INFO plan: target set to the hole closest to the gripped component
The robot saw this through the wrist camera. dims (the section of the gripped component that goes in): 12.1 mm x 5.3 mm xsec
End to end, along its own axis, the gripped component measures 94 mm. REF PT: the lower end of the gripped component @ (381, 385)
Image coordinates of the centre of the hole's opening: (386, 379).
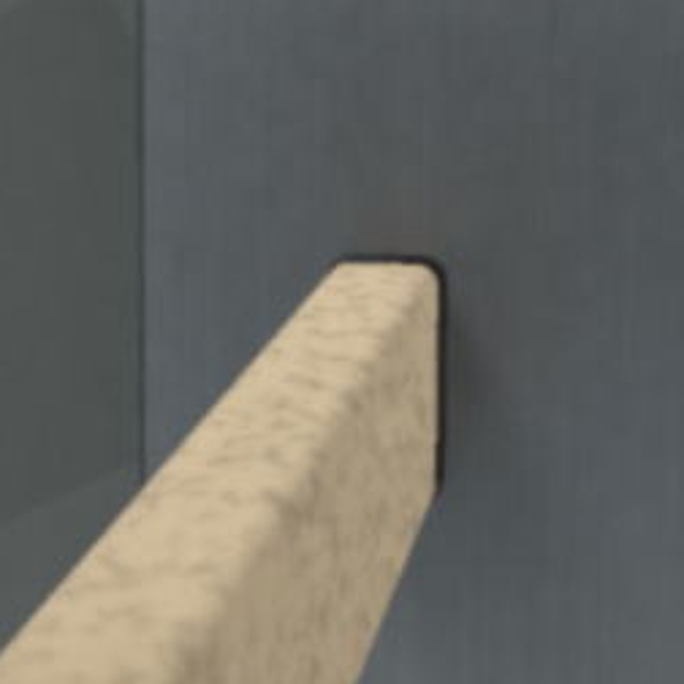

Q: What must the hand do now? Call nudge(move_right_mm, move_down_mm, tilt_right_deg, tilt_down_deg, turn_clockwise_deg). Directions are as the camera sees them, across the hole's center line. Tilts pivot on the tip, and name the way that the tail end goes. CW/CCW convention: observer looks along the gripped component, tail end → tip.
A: nudge(0.1, 0.0, 0, 0, 0)
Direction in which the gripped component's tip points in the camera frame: [-0.01, -0.12, 0.99]
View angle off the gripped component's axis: 15°

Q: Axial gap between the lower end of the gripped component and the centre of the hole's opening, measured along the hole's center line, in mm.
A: Can't tell exactly from nearly end-on: roughly 0 to 5 mm. A side view would settle it.
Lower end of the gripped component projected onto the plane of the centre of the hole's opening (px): (384, 379)
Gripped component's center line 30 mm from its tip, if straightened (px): (276, 569)
